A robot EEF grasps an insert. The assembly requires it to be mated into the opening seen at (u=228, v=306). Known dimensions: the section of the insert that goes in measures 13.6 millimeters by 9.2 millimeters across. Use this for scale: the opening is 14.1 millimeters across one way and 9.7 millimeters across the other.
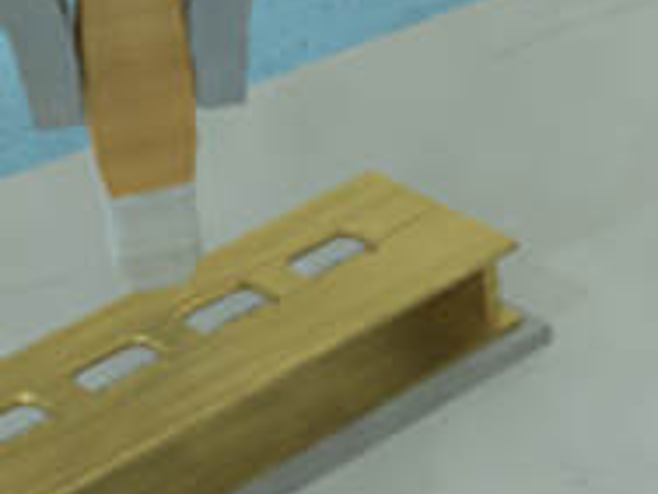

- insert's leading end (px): [160, 279]
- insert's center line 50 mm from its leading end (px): [127, 10]
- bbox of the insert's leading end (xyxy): [128, 263, 192, 294]
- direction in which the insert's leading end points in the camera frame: [-0.03, 0.87, 0.48]
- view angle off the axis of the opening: 57.9°
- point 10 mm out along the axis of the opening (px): [222, 254]
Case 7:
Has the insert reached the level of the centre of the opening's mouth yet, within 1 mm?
no
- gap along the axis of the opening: 5.3 mm
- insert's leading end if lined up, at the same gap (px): [225, 279]
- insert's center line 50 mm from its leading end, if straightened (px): [126, 8]
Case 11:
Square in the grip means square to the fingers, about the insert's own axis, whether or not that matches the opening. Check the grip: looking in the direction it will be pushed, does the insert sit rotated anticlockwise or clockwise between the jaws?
It sits rotated anticlockwise between the jaws.
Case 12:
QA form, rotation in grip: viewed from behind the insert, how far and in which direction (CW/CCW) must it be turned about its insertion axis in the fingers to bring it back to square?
8.7° CW
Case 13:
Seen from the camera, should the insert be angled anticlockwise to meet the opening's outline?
Yes
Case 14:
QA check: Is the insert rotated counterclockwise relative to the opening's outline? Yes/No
No
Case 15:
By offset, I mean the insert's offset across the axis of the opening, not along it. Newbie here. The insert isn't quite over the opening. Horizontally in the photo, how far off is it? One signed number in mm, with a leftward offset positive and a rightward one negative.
+10.1 mm
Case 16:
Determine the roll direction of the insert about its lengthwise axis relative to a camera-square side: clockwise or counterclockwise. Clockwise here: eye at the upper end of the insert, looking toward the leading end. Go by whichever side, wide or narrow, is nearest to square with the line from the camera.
counterclockwise
